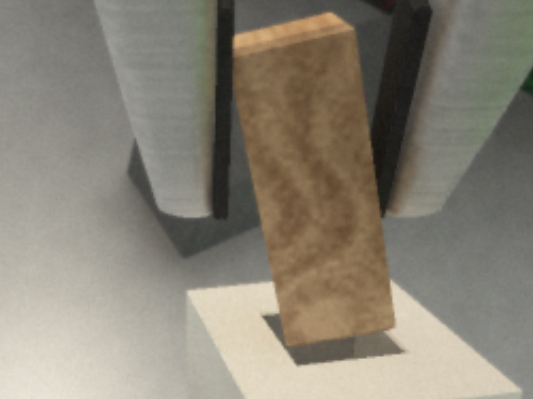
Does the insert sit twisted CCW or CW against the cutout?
It sits twisted 16° CW.

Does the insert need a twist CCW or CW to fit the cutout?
It needs a 16° twist CCW.

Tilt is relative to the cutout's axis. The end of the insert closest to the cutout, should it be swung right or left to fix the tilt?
It should be swung left.

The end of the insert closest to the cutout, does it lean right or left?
It leans right.
